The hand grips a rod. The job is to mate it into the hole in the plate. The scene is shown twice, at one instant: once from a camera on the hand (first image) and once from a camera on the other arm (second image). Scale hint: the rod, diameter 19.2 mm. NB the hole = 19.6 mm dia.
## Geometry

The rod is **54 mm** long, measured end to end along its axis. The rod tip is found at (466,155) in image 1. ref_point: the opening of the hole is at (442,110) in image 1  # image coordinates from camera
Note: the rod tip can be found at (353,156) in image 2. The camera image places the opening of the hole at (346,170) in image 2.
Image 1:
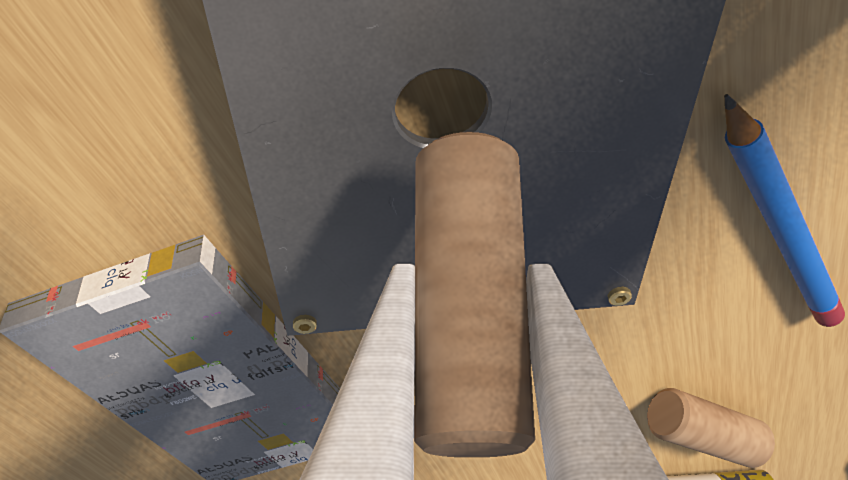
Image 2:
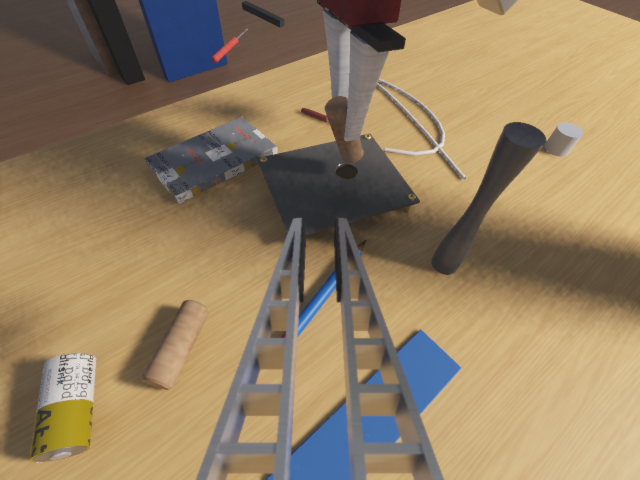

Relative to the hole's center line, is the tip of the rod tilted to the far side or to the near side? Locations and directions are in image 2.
far side
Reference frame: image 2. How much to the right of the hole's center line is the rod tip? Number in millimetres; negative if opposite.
4.0
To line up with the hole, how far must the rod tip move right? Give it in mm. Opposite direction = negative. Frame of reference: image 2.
-4.0
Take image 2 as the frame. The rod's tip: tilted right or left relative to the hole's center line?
right
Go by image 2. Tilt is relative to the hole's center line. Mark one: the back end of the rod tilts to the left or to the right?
left
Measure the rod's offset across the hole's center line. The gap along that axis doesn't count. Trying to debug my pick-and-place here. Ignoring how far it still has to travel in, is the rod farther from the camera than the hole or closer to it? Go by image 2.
Closer
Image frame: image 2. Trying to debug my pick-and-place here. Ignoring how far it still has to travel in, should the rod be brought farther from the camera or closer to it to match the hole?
Farther
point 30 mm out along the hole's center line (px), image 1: (461,211)
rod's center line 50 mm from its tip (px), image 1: (474,425)
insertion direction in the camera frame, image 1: [-0.10, -0.72, 0.68]
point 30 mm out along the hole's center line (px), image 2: (350,144)
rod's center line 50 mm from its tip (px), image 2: (337,107)
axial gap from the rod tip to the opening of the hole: 18.3 mm
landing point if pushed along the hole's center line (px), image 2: (350,172)
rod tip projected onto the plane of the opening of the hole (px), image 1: (454,97)
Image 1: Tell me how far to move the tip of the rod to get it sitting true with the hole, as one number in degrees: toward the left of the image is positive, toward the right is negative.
9°
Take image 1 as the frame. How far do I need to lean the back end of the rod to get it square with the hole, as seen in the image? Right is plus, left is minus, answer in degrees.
9°
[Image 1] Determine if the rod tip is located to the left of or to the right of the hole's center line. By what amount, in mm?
right, 3.0 mm
